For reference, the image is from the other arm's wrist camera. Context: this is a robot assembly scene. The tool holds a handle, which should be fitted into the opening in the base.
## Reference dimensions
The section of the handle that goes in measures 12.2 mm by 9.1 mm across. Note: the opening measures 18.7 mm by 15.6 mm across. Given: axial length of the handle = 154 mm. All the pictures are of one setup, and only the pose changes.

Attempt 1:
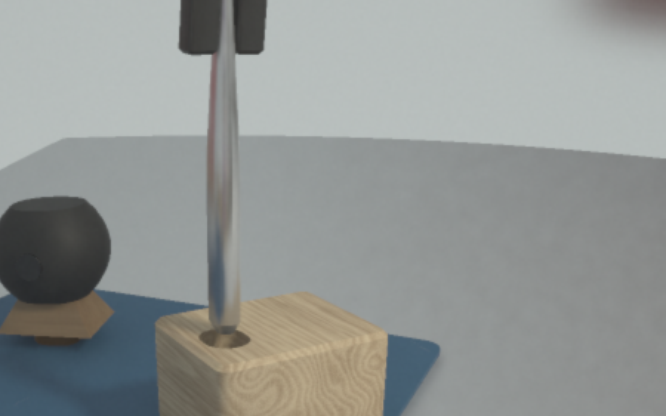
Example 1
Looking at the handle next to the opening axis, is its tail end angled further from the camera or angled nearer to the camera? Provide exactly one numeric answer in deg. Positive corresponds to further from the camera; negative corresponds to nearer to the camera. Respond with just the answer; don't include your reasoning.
0

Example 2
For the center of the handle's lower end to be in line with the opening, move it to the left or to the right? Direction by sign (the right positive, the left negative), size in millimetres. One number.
-0.2

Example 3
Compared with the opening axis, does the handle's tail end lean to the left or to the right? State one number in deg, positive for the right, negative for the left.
0

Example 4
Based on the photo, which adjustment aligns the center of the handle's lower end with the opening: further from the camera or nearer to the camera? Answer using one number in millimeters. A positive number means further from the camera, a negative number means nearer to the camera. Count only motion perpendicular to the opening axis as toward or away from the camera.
-2.8

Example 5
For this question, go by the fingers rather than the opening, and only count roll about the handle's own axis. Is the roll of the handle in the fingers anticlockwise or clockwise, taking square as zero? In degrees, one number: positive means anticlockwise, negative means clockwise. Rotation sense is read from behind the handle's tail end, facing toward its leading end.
0

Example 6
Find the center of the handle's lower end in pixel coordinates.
(224, 331)

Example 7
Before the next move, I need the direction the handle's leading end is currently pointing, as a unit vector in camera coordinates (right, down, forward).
[-0.02, 0.92, 0.39]

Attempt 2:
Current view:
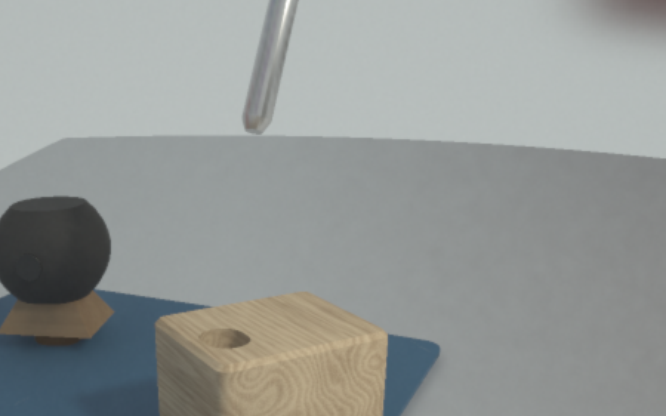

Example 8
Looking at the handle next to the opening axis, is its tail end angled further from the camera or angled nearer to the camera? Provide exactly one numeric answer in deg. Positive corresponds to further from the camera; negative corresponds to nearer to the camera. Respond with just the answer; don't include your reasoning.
+19

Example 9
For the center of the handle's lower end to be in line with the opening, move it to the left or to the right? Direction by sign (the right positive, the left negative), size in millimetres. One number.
-9.5

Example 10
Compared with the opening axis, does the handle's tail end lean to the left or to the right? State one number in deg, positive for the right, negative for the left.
+12

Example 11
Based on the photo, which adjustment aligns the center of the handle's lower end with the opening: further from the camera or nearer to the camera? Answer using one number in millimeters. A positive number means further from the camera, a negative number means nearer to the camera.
-12.0

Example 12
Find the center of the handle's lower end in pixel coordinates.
(253, 131)

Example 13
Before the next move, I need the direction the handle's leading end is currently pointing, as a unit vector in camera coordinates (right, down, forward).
[-0.20, 0.98, 0.06]

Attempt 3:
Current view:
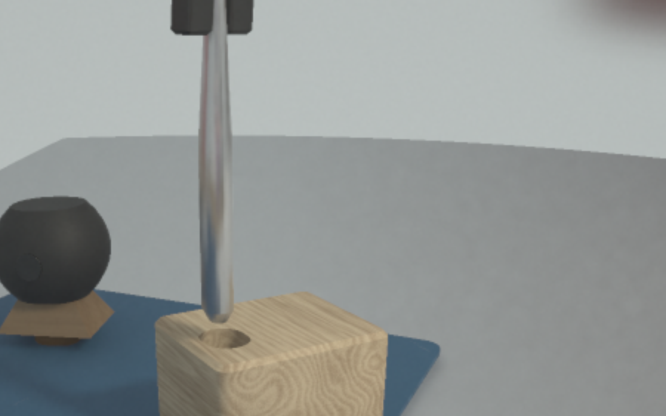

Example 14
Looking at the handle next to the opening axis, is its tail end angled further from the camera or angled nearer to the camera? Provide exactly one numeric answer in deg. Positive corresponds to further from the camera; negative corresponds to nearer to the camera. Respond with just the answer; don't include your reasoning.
0

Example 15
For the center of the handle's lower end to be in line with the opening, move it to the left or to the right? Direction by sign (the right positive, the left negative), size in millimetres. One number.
+2.0

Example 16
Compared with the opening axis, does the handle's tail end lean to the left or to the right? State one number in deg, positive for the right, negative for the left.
0

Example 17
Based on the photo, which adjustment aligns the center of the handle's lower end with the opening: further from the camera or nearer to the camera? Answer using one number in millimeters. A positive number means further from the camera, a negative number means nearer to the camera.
+2.7

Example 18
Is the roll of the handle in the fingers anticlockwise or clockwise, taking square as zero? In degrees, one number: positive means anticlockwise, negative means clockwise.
-20

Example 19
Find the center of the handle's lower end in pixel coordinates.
(217, 319)

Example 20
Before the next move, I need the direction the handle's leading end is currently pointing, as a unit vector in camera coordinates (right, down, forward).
[-0.02, 0.92, 0.40]

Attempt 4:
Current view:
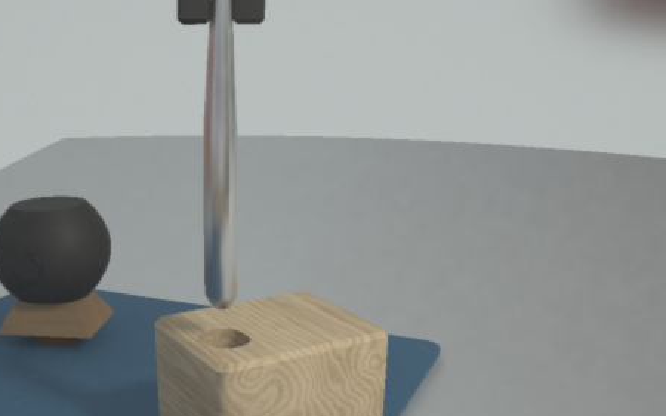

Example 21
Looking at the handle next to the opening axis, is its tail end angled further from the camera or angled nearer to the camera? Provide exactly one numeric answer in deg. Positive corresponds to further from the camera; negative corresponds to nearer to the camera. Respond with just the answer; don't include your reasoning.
0

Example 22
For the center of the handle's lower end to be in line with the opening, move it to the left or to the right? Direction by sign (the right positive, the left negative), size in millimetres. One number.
+1.0

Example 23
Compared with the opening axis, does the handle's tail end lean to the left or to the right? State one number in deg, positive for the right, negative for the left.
0

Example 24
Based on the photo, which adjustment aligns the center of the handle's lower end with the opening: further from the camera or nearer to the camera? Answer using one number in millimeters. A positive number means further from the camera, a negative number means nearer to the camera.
-1.8

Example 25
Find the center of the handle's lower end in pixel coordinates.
(221, 305)

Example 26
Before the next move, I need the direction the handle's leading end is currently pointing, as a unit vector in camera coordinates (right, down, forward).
[-0.02, 0.92, 0.39]
